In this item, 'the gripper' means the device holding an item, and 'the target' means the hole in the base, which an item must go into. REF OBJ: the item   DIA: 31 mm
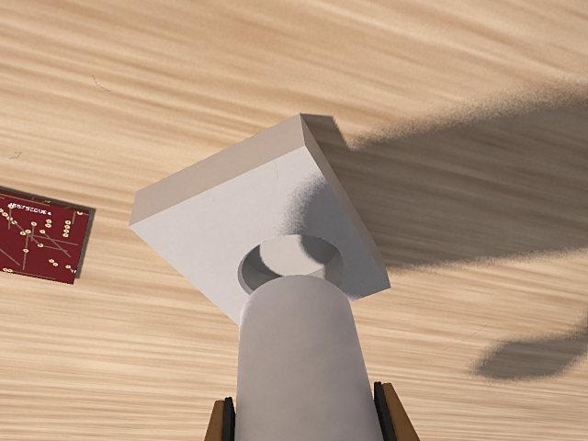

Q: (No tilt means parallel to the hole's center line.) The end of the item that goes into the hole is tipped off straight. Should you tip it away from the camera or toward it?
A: toward

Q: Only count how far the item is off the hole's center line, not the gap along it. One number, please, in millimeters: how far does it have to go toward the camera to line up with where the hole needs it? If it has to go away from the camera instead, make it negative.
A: -5.8 mm
